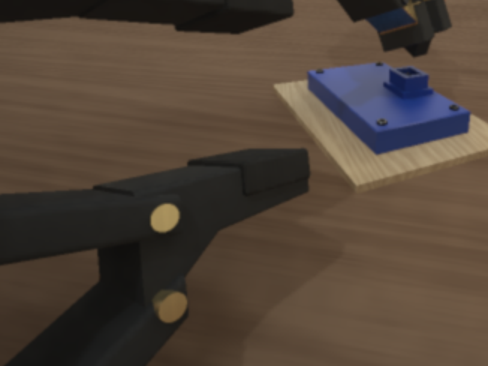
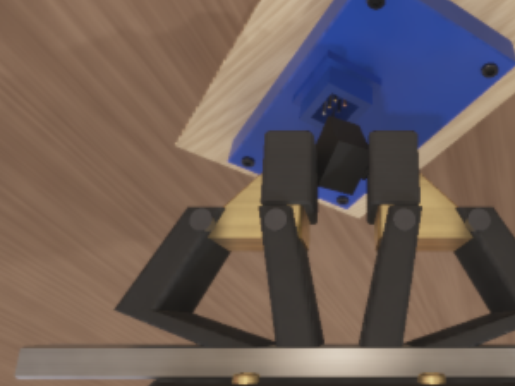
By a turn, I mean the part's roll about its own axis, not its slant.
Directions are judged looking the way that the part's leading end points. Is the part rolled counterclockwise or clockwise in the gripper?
Clockwise
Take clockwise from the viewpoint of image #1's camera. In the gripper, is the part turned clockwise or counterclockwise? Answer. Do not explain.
Clockwise
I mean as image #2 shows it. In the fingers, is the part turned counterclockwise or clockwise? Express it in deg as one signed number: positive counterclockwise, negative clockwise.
-24
